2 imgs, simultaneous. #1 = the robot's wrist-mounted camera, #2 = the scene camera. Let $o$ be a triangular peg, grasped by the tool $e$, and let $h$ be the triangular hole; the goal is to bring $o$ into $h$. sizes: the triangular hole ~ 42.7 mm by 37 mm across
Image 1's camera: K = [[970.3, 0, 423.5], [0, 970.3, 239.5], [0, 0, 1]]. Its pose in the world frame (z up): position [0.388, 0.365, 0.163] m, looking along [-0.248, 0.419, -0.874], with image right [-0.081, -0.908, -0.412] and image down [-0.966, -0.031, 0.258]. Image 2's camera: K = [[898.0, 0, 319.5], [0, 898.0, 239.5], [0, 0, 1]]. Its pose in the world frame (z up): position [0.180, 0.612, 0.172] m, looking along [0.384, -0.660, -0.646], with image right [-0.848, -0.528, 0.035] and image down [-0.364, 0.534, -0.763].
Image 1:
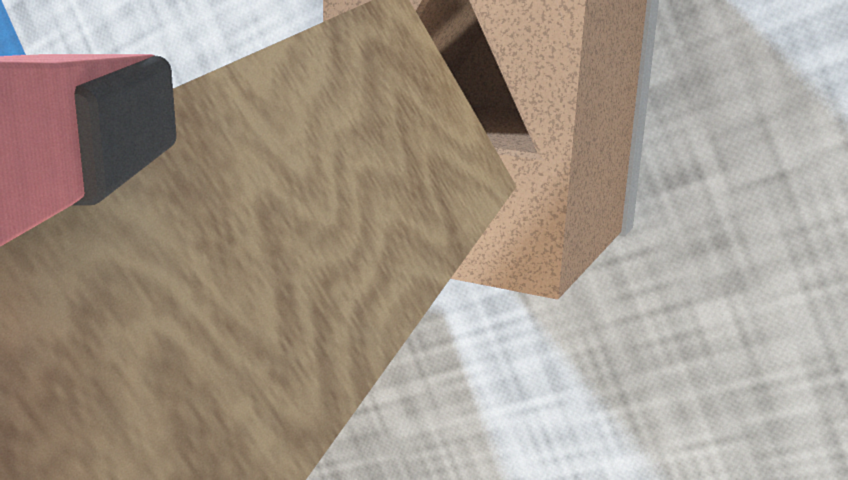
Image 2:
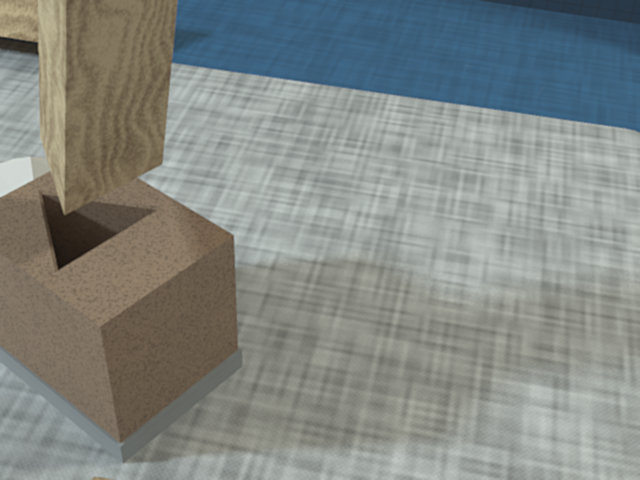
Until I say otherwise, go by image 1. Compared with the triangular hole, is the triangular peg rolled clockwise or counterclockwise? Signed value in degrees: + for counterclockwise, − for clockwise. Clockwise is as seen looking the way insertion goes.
3
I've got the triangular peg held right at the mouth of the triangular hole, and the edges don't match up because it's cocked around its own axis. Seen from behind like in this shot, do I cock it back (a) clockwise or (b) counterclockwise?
a
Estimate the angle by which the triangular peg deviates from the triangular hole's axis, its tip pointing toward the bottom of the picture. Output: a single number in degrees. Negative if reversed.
-8
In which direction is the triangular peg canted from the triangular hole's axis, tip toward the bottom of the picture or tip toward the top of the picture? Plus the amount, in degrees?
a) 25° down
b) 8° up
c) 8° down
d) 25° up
b
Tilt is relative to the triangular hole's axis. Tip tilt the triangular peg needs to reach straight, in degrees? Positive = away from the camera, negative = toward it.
-3°
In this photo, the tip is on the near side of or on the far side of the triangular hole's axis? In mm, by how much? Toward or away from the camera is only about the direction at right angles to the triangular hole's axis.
near side, 0.6 mm
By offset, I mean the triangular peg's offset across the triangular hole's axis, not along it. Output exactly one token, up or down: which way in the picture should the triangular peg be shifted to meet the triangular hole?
up
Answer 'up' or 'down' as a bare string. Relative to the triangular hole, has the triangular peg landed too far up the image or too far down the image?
down
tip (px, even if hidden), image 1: (410, 116)
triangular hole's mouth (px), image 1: (443, 83)
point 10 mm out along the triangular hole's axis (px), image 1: (423, 89)
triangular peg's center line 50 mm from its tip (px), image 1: (296, 207)
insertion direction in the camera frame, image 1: [0.41, -0.26, 0.87]
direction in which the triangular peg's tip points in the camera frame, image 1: [0.32, -0.38, 0.87]
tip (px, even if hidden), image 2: (89, 173)
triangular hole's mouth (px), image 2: (85, 221)
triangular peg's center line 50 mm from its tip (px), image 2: (93, 36)
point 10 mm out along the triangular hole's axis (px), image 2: (81, 198)
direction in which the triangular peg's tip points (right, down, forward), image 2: [-0.18, 0.76, 0.63]
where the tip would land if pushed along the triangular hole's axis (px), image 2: (97, 222)
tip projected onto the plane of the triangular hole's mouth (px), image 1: (452, 101)
